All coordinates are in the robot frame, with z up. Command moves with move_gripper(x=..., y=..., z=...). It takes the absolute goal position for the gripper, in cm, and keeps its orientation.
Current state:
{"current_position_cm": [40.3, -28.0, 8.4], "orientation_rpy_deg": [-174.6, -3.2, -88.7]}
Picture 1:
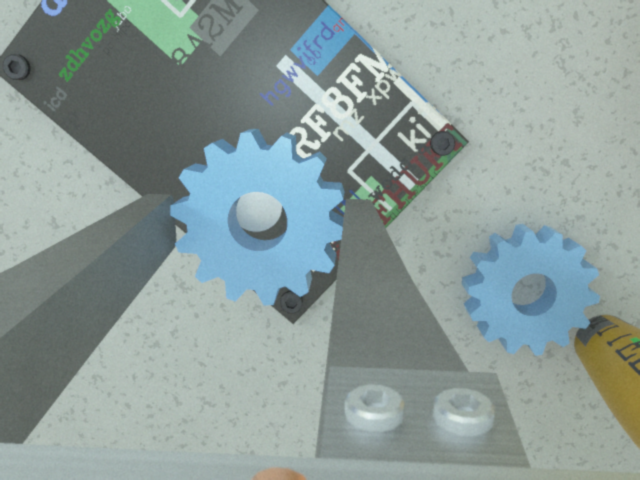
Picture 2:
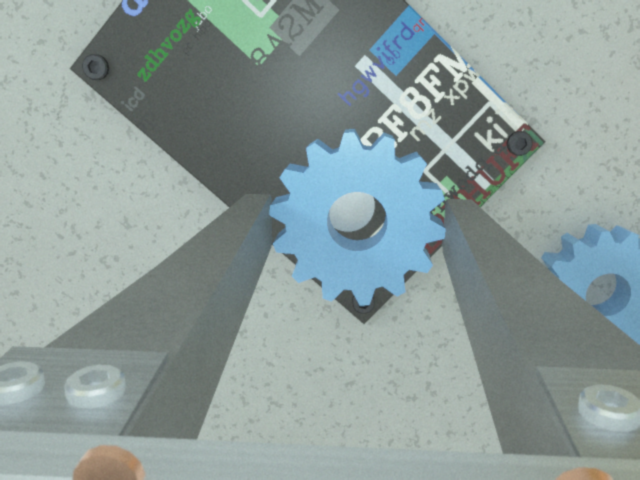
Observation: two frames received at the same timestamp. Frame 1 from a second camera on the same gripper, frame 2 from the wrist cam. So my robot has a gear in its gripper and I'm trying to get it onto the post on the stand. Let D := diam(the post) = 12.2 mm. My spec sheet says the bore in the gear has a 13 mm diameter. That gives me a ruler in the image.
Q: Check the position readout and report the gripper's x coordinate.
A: 40.3

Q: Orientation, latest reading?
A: [-174.6, -3.2, -88.7]
